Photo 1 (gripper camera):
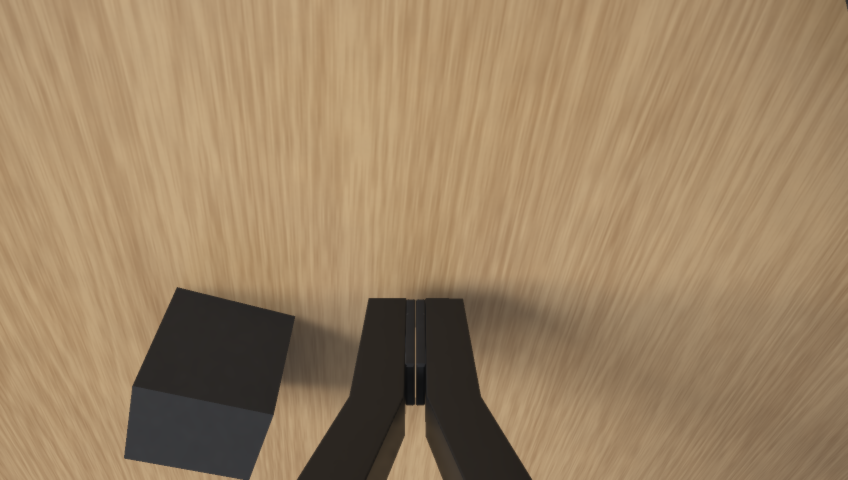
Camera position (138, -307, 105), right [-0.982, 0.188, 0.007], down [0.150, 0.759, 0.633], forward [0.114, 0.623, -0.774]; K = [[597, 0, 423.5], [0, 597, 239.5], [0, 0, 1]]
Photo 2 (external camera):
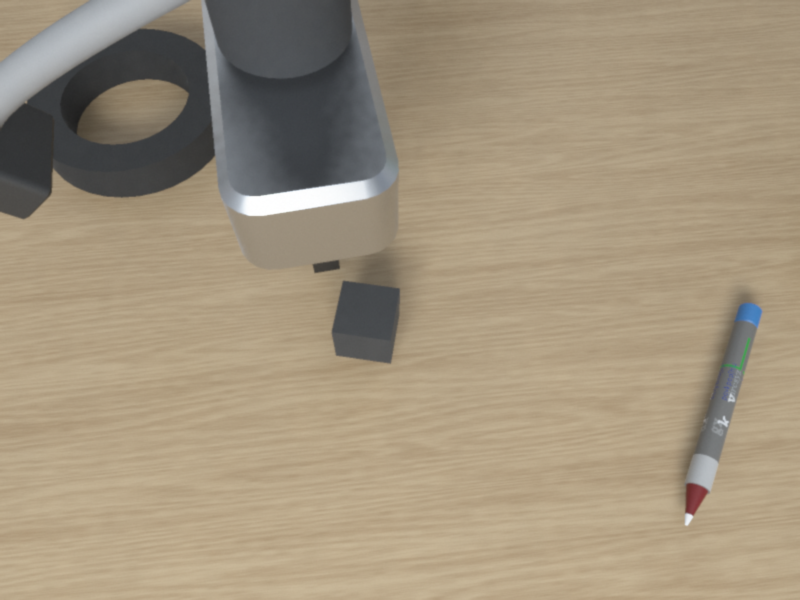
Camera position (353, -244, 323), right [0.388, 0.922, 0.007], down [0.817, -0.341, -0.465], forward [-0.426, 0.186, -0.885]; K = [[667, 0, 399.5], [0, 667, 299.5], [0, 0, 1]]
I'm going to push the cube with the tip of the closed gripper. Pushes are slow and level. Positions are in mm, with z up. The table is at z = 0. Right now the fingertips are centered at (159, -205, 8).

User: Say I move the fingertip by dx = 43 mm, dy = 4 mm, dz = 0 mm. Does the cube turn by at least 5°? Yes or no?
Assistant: Yes

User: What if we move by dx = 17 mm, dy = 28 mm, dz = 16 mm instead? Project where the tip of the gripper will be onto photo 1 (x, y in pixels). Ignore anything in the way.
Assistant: (371, 453)
